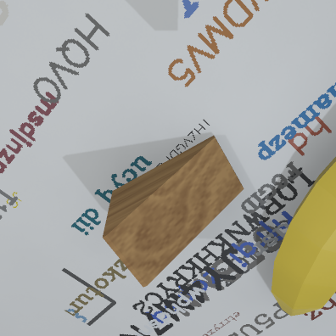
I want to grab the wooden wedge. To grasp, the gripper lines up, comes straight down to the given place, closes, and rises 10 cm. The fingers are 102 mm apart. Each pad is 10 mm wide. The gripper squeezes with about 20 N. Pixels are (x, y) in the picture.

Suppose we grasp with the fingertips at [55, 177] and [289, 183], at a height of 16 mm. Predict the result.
It slips out of the fingers as they lift.
